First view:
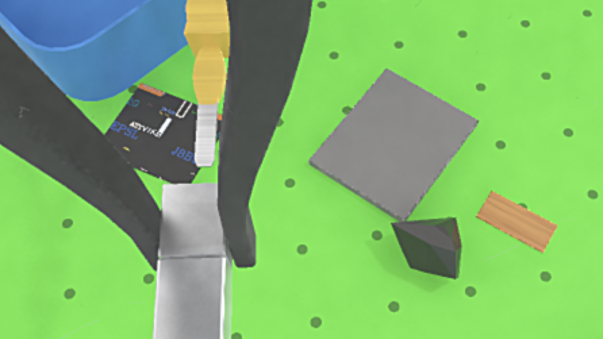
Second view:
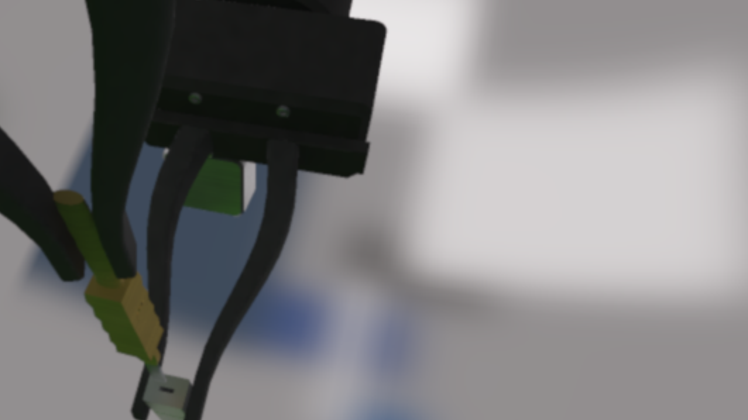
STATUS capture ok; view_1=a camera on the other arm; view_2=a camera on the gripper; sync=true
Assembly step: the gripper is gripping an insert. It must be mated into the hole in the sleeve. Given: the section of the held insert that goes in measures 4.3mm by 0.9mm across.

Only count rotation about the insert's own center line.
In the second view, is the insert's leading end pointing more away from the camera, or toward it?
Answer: Away

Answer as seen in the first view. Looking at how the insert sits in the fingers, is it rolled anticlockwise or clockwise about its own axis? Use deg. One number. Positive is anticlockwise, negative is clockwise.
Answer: 21

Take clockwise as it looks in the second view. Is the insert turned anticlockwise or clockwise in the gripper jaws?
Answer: Clockwise
